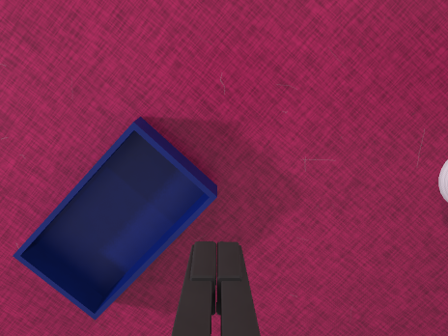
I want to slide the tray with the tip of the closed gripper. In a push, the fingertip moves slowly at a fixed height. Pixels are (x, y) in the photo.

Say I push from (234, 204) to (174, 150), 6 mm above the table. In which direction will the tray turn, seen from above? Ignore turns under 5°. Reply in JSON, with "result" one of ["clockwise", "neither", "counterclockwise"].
{"result": "counterclockwise"}
